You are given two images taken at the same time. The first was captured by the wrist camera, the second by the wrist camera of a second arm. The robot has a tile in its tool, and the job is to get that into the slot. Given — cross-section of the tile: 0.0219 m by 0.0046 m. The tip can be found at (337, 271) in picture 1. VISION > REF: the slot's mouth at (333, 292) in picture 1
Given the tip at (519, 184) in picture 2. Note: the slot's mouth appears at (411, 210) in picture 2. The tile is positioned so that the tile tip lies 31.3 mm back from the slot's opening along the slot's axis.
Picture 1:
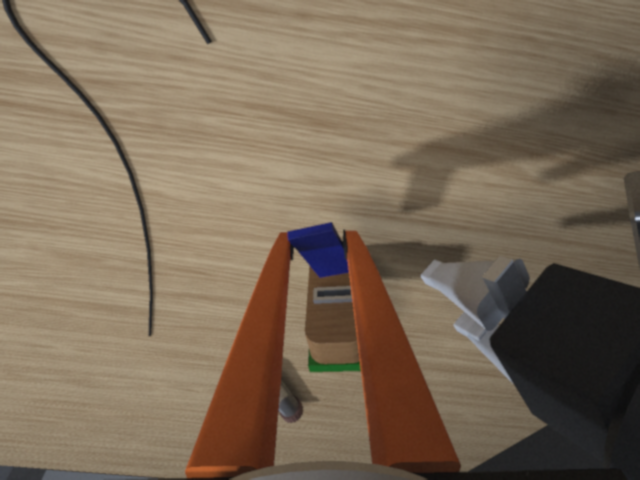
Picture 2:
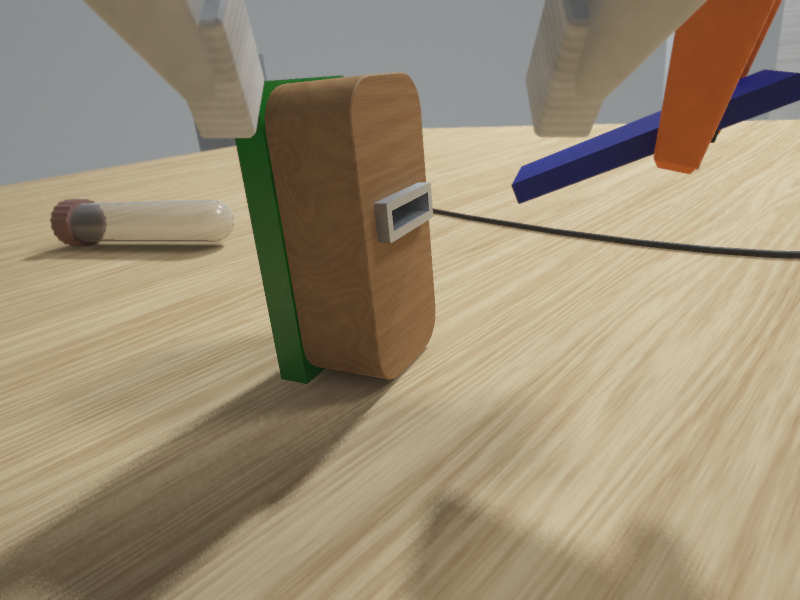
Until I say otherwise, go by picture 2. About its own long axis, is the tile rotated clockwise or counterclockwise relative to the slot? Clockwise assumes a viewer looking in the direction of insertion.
Counterclockwise
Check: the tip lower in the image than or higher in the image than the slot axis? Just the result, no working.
Higher
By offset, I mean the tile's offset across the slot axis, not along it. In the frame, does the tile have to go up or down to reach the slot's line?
It has to go down in the frame.
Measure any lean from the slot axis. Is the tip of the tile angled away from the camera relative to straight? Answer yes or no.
no
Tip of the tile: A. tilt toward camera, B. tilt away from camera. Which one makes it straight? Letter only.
B
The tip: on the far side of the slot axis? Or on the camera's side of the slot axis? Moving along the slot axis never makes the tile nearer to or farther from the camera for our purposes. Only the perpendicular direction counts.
Camera's side
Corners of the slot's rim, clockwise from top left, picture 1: (317, 290), (350, 288), (350, 295), (316, 297)
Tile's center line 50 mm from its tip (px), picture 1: (312, 234)
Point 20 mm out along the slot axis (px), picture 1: (330, 273)
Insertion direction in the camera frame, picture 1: [0.12, 0.72, 0.69]
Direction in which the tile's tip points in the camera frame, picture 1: [0.28, 0.42, 0.86]
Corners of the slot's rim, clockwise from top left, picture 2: (391, 210), (427, 192), (429, 210), (393, 231)
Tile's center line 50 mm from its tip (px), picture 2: (761, 90)
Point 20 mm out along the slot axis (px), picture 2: (481, 212)
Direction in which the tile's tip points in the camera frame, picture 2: [-0.86, 0.28, 0.42]
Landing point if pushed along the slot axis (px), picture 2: (401, 185)
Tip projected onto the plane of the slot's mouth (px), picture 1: (341, 302)
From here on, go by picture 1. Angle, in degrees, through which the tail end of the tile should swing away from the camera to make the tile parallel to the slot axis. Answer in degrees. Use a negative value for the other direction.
19
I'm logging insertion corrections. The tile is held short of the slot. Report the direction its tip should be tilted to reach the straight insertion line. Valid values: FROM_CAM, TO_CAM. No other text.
TO_CAM
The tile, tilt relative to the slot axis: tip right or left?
Right
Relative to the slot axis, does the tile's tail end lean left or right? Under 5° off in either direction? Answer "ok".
Left
